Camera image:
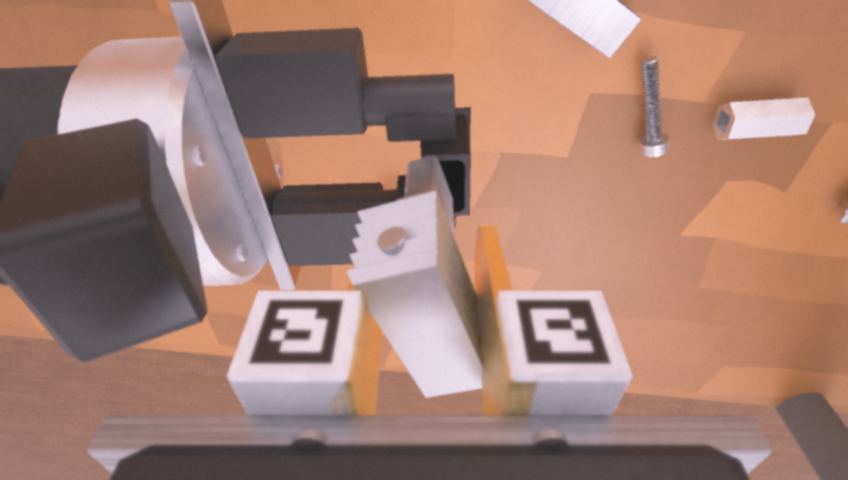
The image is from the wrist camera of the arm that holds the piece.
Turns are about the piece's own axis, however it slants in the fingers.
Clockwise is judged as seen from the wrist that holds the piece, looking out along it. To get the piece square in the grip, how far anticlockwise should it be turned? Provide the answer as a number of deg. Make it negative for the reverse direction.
-18.2
